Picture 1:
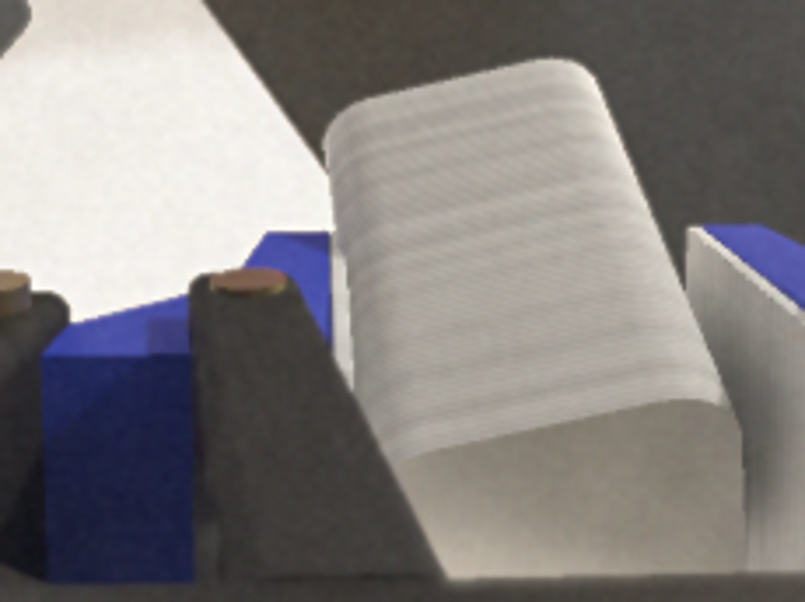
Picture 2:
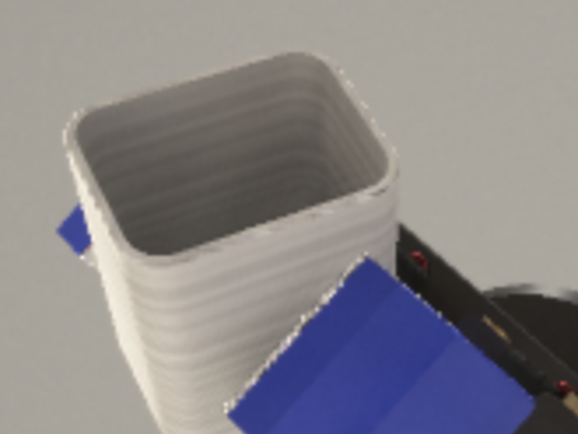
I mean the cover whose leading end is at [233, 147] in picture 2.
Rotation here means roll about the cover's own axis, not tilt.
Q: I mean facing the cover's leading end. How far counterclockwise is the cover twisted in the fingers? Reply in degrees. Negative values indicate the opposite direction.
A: -12.8
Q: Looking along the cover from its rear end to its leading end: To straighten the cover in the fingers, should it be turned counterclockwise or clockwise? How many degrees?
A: Clockwise, 12.8 deg
